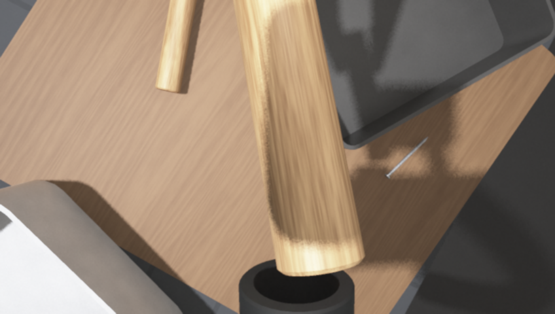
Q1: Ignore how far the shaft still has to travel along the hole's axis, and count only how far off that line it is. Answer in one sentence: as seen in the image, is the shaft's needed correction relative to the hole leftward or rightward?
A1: Its needed correction is leftward.
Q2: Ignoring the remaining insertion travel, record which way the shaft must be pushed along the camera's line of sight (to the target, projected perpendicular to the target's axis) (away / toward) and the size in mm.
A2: Away, 1.6 mm
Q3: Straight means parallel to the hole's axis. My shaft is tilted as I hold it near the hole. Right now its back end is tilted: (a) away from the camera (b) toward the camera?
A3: a
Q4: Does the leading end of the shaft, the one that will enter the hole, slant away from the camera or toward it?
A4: toward
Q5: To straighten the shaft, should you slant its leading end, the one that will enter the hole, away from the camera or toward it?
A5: away
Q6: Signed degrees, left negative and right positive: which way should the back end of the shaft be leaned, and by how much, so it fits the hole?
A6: +10°
